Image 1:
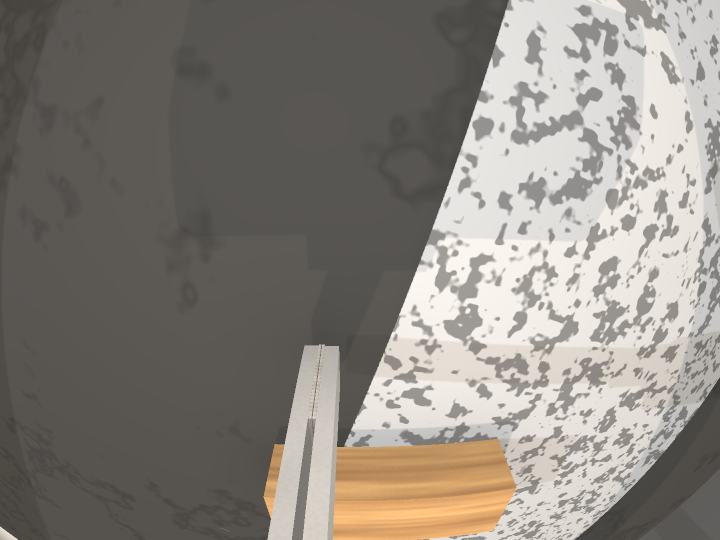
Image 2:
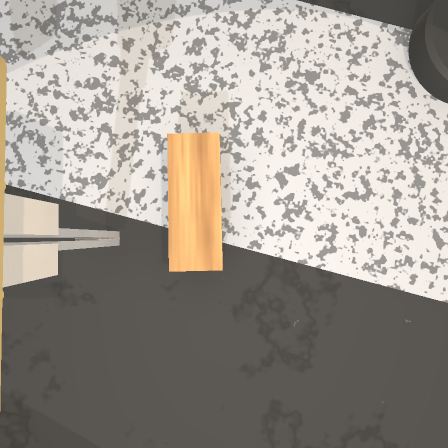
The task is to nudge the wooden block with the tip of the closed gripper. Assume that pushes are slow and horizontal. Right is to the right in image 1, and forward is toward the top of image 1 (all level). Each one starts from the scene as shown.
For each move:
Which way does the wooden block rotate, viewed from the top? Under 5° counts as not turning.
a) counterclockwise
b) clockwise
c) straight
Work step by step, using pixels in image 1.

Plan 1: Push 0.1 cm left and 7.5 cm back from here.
Center of mass: (388, 496)
Path: (323, 364) to (332, 494)
Looking along the push, its line passes 2.4 cm right of the center of mass.
Pushing on the right turns it counterclockwise.
Answer: a

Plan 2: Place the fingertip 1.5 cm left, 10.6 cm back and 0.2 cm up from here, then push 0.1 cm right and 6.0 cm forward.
Center of mass: (388, 496)
Path: (305, 528) to (291, 457)
Looking along the push, its line passes 3.8 cm left of the center of mass.
Pushing on the left turns it clockwise.
Answer: b

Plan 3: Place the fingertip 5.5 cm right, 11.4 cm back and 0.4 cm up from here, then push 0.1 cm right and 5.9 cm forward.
Center of mass: (388, 496)
Path: (445, 533) to (469, 470)
Looking along the push, its line passes 3.3 cm right of the center of mass.
Pushing on the right turns it counterclockwise.
Answer: a
